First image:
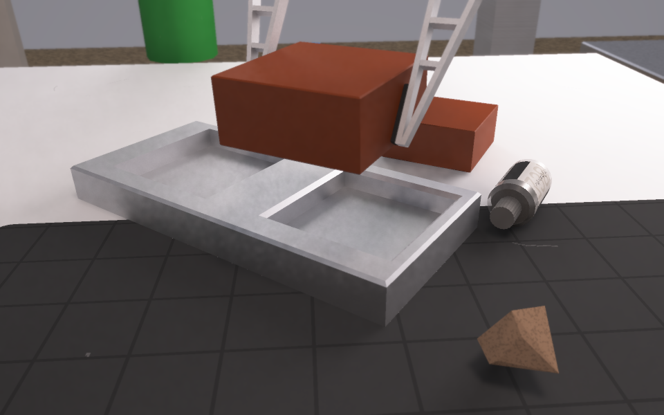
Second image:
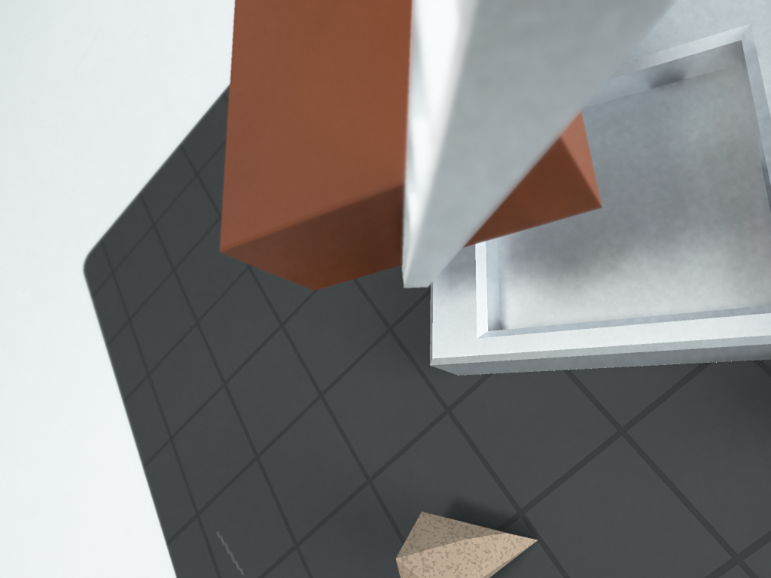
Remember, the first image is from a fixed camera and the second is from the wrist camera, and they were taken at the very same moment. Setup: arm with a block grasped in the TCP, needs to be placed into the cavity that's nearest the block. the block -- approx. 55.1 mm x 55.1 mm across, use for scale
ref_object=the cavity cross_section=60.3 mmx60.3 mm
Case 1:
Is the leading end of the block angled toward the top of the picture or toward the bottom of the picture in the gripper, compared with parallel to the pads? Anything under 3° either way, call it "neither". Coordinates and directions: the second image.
neither
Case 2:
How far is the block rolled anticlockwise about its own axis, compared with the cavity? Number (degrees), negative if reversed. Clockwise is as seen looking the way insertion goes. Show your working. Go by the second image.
Across its leading end, its midline runs from (314, 171) to (571, 62)
Matched to the cavity, that would run from (314, 160) to (573, 76)
So it's rolled about 6° anticlockwise
Answer: 6
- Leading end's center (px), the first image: (326, 132)
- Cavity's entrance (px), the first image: (363, 205)
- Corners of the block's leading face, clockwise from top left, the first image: (220, 145), (302, 100), (424, 119), (360, 175)
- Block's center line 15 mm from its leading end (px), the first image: (325, 92)
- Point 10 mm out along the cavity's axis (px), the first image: (364, 184)
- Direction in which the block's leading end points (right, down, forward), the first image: [0.02, 0.87, 0.49]
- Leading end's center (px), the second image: (426, 124)
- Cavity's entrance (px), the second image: (607, 188)
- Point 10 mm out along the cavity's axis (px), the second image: (598, 169)
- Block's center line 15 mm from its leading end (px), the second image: (384, 79)
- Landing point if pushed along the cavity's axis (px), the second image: (500, 207)
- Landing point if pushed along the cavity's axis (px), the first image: (328, 228)
